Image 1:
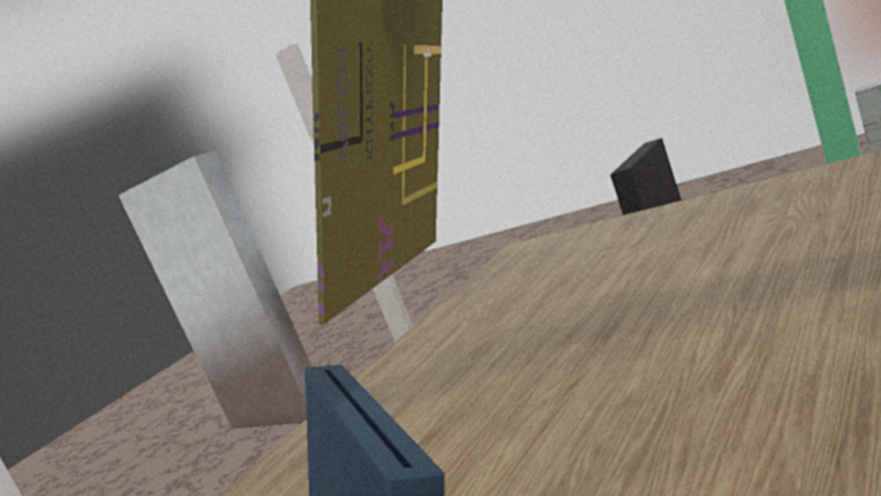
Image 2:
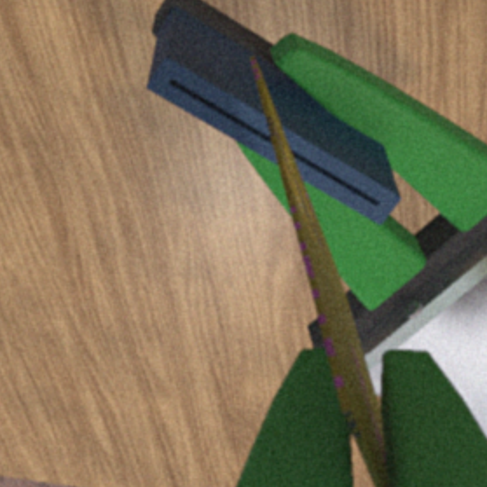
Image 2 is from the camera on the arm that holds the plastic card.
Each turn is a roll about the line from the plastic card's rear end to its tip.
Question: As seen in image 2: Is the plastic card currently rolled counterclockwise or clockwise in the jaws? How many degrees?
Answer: Counterclockwise, 18 degrees
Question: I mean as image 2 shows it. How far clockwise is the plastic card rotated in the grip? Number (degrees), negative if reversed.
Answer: -18
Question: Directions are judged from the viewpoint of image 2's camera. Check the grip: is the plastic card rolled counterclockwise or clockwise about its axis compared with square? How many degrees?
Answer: Counterclockwise, 18 degrees
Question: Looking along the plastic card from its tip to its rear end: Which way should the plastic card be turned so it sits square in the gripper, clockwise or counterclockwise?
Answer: Counterclockwise
